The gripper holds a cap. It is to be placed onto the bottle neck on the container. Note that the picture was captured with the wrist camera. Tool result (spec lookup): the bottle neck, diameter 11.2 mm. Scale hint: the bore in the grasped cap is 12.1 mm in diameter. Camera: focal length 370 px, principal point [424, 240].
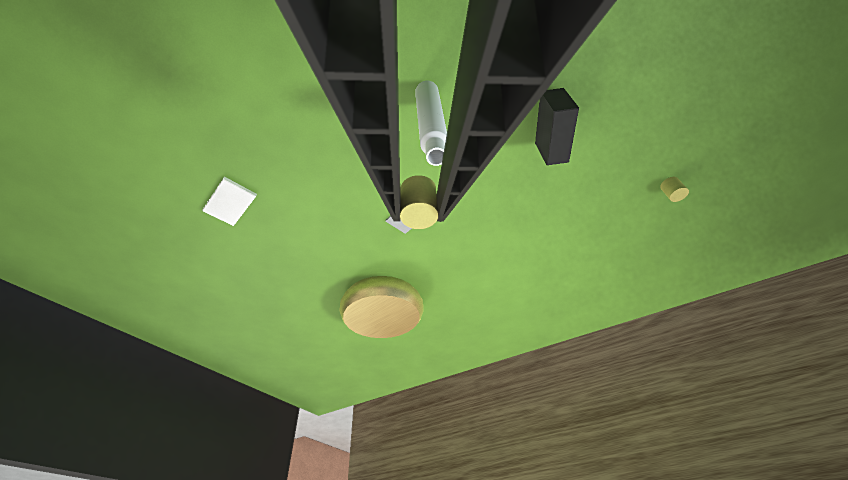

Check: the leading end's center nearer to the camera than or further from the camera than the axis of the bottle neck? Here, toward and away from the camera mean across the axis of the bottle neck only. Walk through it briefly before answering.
Leading end at [418, 188], bottle neck at [436, 157]
Gap along the axis ≈ 44.6 mm
Pushed straight on, it lands at [414, 135]
Its miss has a component of 24.2 px nearer to the camera
Scale that way ≈ 1.69 px/mm
Offset = 24.2 / 1.69 = 14.3 mm
So: nearer
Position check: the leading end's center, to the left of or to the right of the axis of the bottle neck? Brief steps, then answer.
Leading end at [418, 188], bottle neck at [436, 157]
Gap along the axis ≈ 44.6 mm
Pushed straight on, it lands at [414, 135]
Its miss has a component of 19.7 px to the left
Scale that way ≈ 1.92 px/mm
Offset = 19.7 / 1.92 = 10.3 mm
So: left
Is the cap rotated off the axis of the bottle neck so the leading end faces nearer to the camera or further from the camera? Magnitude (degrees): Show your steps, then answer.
Leading end at [418, 188]
10 mm back along its center line: [418, 205]
If it were straight, that would be at [419, 203]
The difference has a component of 1.7 px further from the camera
At about 1.91 px/mm, that's 1.7 / 1.91 = 0.9 mm
Its tail end leans asin(0.9 / 10) = 5° that way, so its leading end points nearer to the camera
So: nearer, 5 degrees
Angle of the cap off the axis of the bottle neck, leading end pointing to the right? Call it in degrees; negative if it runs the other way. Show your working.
Leading end at [418, 188]
10 mm back along its center line: [418, 205]
If it were straight, that would be at [419, 203]
The difference has a component of 0.8 px to the left
At about 2.47 px/mm, that's 0.8 / 2.47 = 0.3 mm
Its tail end leans asin(0.3 / 10) = 2° that way, so its leading end points to the right
So: 2
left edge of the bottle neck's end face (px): [426, 158]
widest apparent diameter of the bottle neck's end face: 21 px
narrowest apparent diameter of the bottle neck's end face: 18 px
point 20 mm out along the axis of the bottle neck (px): [439, 179]
